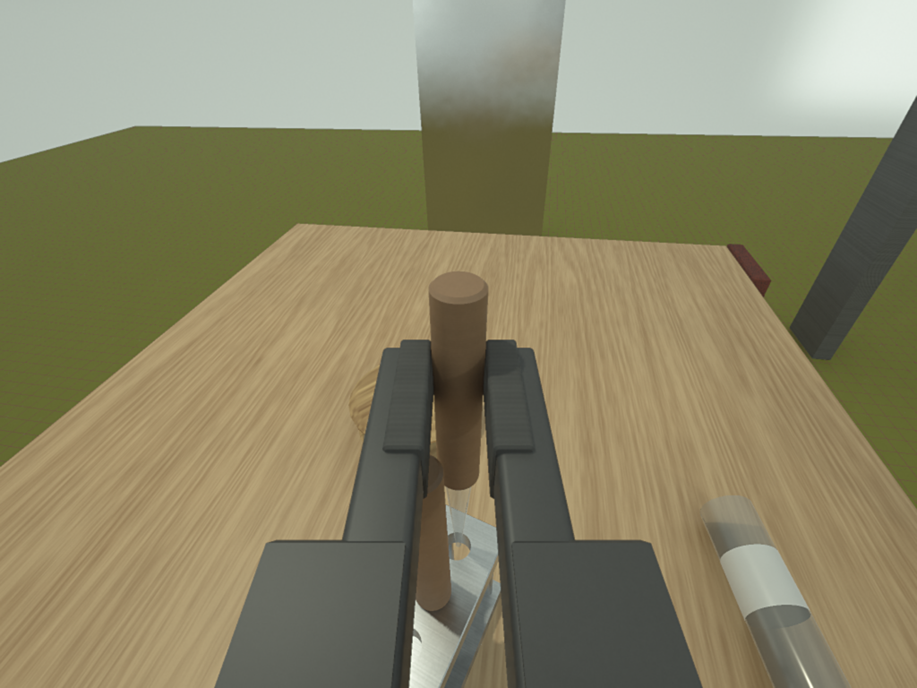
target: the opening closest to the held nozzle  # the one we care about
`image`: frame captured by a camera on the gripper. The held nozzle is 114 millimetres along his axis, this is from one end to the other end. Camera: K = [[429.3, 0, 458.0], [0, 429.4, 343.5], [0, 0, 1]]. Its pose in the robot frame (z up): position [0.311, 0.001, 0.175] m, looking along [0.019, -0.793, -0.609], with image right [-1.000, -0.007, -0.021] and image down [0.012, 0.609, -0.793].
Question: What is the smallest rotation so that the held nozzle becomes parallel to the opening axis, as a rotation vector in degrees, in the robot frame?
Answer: [1, 1, 0]
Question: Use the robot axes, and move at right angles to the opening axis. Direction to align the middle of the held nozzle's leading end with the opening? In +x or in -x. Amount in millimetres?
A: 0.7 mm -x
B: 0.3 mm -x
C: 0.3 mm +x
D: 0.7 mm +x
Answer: D
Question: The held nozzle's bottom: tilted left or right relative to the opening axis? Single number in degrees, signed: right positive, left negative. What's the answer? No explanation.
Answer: -1
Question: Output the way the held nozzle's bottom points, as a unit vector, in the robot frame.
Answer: [0.02, -0.02, -1.00]
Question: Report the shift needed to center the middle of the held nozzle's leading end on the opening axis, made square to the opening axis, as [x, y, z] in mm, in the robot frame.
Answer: [0.7, 0.4, 0.0]
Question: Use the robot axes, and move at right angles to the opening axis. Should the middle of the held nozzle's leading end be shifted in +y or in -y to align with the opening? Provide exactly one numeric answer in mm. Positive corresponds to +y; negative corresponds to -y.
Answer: 0.4
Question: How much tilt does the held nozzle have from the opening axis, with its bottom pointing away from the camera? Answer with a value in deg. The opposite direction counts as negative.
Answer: 1
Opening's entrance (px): x=456, y=545
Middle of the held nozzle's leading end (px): x=458, y=544
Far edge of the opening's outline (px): x=456, y=532
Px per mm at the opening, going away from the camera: 2.6
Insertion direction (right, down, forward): [0.02, 0.79, 0.61]
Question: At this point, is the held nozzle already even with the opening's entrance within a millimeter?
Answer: Yes
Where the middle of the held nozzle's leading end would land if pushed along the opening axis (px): x=458, y=544
